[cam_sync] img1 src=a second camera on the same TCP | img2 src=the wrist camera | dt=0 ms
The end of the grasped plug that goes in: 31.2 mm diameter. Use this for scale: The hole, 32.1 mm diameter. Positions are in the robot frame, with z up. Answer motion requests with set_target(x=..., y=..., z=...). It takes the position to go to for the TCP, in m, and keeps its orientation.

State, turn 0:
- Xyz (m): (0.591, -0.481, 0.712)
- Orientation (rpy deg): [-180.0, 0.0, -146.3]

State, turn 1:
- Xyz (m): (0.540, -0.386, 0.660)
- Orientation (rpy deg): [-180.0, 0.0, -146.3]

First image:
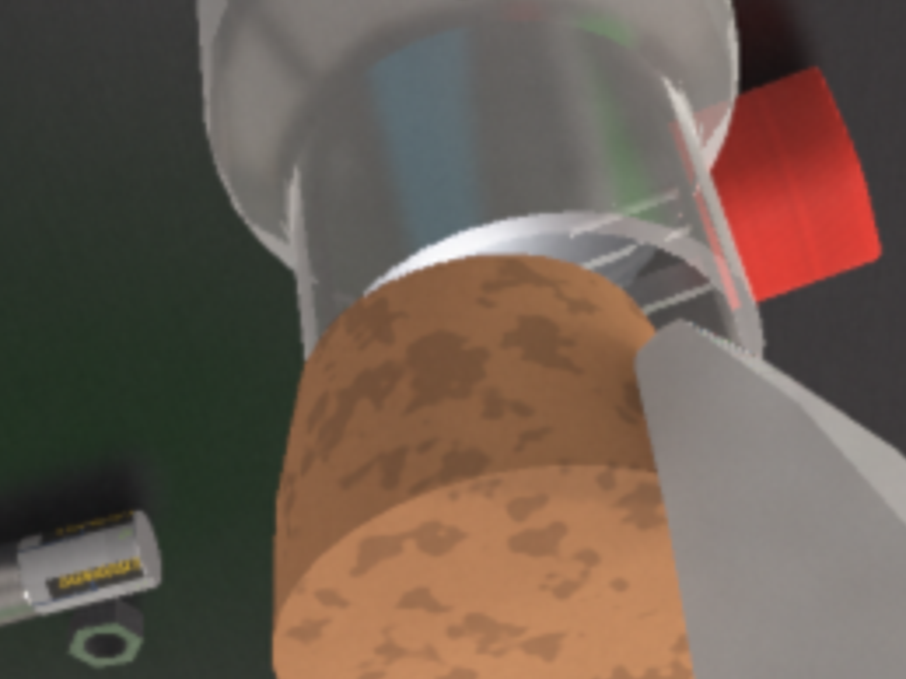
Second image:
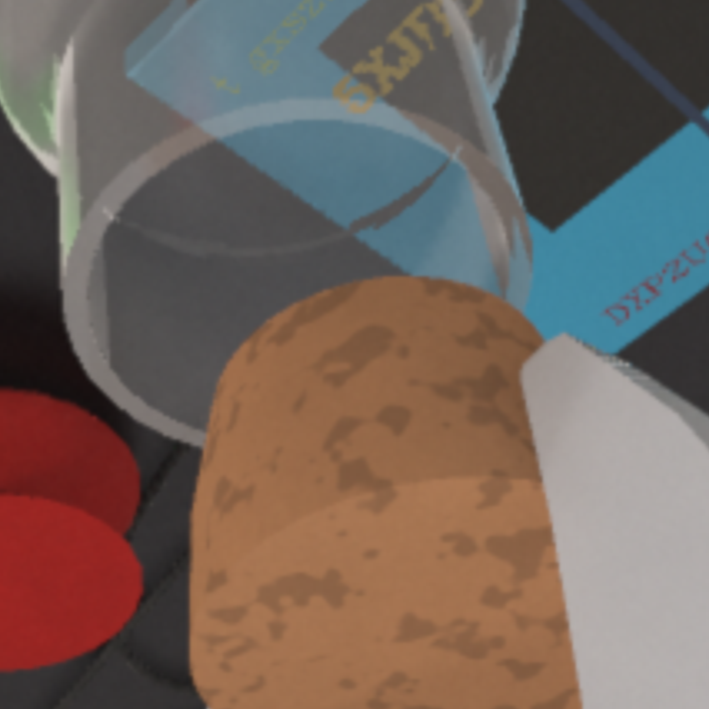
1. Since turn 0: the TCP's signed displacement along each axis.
(-0.051, 0.095, -0.052)

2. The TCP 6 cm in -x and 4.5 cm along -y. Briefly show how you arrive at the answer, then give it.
Now at (0.540, -0.386, 0.660)
Move by (-0.060, -0.045, 0.000)
x: 0.540 - 0.060 = 0.480
y: -0.386 - 0.045 = -0.431
z: 0.660 + 0.000 = 0.660
So: set_target(x=0.480, y=-0.431, z=0.660)

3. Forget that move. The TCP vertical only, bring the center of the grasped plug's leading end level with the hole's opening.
set_target(x=0.540, y=-0.386, z=0.654)
